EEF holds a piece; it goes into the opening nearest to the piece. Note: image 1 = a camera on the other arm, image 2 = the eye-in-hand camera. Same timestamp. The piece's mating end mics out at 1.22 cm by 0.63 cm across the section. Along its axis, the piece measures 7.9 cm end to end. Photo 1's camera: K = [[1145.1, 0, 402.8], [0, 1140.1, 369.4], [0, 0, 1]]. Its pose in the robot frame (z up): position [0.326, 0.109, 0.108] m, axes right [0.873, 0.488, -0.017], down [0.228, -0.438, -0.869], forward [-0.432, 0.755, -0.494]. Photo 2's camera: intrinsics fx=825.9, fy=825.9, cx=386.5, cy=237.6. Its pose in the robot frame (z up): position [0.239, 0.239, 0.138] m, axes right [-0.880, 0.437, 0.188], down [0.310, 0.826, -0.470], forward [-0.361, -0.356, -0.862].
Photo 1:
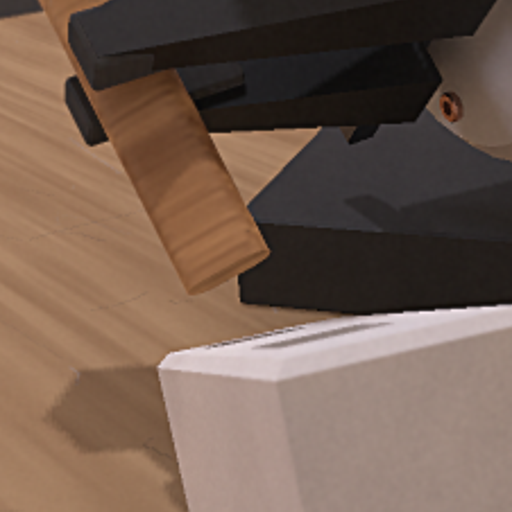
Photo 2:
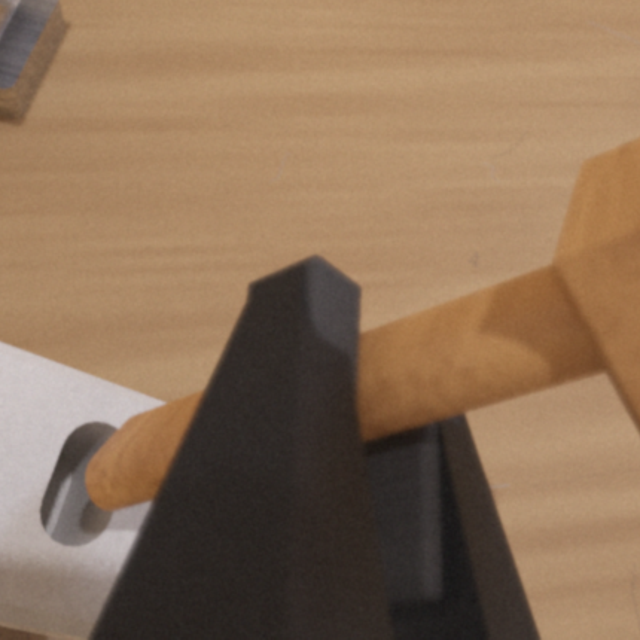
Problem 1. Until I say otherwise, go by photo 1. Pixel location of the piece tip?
[228, 272]

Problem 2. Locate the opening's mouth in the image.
[256, 337]

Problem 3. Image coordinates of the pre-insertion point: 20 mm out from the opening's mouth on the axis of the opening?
[224, 186]

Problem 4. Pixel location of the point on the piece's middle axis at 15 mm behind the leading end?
[178, 173]

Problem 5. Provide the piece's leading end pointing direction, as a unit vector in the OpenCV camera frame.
[0.46, 0.88, -0.10]

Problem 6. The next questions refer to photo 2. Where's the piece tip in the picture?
[127, 460]

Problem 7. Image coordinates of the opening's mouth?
[86, 482]

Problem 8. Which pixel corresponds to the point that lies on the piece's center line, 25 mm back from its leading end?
[307, 402]

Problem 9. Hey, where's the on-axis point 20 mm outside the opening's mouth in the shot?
[154, 461]

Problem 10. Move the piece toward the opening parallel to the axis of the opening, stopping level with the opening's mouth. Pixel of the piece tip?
[99, 470]

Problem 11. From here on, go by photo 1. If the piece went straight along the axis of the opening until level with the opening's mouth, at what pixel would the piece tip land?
[243, 339]

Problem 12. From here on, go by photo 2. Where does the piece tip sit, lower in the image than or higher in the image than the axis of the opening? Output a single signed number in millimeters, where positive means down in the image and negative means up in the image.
-1

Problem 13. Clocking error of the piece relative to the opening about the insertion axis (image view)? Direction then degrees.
CW 28.3 deg

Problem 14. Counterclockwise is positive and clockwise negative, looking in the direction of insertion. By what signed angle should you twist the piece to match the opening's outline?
+28.3°

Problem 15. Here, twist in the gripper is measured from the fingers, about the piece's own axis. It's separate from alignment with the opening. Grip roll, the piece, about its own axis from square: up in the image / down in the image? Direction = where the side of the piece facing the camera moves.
Up

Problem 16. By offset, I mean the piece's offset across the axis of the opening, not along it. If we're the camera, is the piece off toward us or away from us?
away from us

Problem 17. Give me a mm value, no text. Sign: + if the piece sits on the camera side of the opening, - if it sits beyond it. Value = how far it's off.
-2

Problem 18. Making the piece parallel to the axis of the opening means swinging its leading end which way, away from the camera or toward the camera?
Away

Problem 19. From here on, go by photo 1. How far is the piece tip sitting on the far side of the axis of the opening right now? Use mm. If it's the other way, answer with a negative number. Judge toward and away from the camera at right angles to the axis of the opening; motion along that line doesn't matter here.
0
